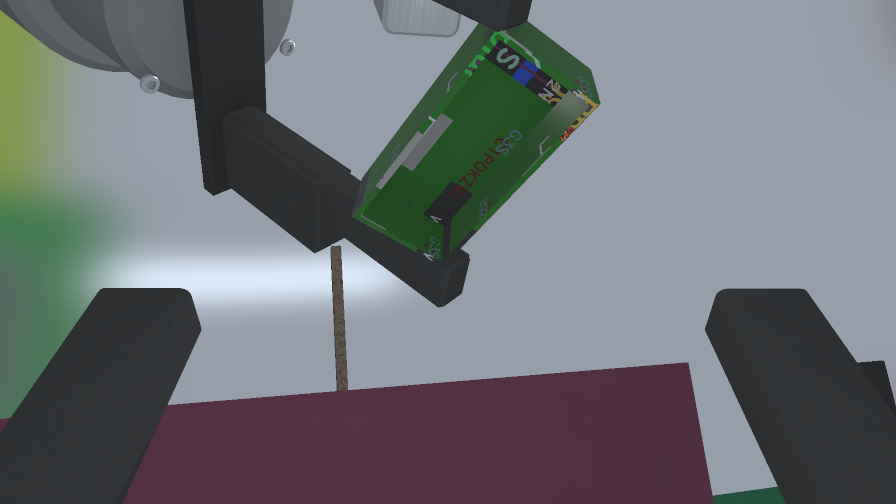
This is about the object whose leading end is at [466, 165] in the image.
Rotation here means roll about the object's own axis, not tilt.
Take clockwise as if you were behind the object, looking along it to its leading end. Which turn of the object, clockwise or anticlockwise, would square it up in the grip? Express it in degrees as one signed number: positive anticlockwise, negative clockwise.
-26

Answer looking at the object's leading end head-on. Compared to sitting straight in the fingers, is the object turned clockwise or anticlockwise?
Clockwise

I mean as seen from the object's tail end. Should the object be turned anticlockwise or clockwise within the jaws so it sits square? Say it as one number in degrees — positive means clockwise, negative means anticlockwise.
26

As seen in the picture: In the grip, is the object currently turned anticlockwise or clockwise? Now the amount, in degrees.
26° clockwise
